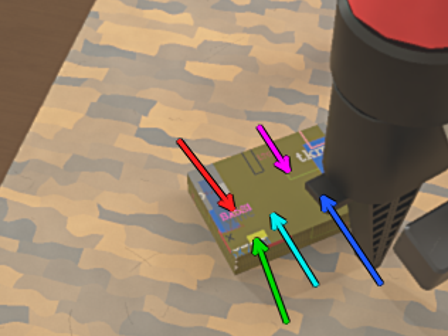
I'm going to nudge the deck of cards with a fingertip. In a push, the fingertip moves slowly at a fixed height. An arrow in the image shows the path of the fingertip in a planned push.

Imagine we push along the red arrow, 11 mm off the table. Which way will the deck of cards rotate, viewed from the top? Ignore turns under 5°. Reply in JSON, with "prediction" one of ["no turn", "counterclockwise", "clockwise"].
{"prediction": "counterclockwise"}

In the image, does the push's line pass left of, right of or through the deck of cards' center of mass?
Left of it

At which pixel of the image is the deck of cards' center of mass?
(281, 195)

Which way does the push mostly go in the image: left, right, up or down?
down

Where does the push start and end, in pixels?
From (179, 141) to (232, 208)
